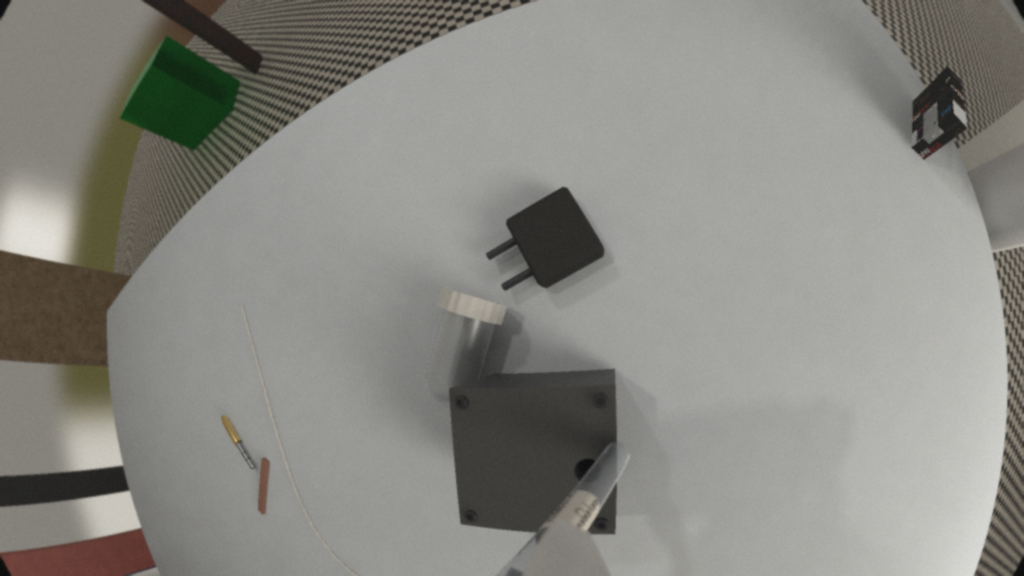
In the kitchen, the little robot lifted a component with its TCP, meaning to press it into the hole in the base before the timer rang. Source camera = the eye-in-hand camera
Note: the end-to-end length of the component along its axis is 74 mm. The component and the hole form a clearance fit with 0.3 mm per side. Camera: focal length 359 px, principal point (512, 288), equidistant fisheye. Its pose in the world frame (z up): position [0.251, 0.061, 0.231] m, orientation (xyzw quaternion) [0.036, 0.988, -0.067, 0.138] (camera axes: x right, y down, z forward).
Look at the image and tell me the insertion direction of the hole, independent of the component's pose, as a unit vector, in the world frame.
[0.00, 0.00, -1.00]
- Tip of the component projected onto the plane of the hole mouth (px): (618, 451)
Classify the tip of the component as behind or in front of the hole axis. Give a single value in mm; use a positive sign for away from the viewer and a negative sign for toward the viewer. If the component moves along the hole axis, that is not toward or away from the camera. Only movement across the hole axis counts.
-8.6
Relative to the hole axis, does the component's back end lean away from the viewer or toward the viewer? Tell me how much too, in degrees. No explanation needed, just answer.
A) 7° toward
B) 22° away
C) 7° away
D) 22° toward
C
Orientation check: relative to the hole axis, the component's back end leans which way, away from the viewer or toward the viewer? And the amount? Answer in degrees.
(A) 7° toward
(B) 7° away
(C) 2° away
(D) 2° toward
B
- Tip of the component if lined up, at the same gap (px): (587, 472)
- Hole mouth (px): (587, 471)
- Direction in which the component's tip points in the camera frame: [0.51, 0.01, 0.86]
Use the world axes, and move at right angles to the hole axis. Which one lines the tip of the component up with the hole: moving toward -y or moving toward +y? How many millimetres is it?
7.4 mm +y
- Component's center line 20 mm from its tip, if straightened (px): (618, 473)
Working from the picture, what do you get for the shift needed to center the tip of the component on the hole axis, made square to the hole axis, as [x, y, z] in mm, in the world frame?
[11.2, 7.4, 0.0]
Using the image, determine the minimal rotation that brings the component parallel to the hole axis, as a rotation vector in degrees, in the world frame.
[5, -15, 0]
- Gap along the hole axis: 1.3 mm
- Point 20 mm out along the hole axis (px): (582, 493)
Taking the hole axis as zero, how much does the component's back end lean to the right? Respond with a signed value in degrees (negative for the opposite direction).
-14
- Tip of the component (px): (618, 452)
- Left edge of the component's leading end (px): (606, 450)
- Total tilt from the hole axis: 16°
